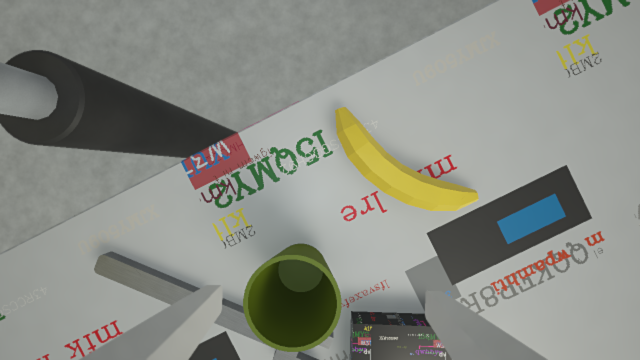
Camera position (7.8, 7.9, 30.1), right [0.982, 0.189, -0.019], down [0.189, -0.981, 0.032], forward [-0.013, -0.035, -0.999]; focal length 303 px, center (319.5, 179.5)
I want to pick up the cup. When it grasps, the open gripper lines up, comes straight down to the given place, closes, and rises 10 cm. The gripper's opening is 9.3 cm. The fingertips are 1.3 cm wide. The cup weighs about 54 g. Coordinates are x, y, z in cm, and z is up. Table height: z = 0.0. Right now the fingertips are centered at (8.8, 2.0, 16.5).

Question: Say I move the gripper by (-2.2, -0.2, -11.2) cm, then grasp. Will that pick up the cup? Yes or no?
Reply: No

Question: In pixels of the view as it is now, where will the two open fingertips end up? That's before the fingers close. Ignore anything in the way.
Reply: (242, 238) and (354, 240)

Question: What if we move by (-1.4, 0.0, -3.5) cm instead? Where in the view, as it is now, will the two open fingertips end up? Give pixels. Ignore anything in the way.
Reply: (218, 266) and (380, 271)

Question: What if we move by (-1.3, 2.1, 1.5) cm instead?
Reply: (186, 256) and (415, 262)
